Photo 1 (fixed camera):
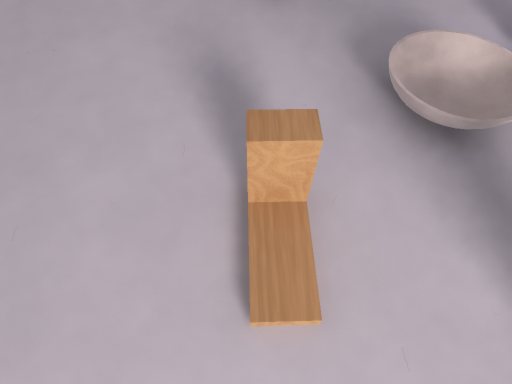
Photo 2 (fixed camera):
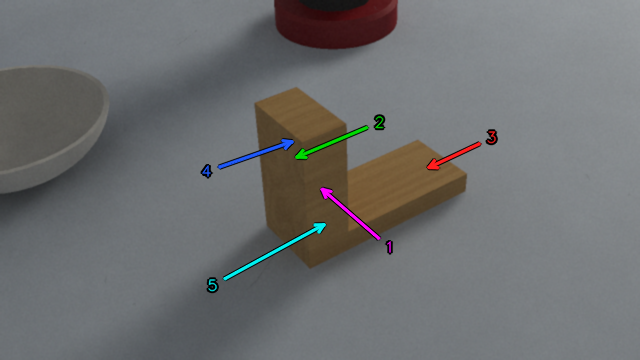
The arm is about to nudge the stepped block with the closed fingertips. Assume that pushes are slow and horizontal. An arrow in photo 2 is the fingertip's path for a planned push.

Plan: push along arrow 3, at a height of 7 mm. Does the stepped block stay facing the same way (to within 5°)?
Yes
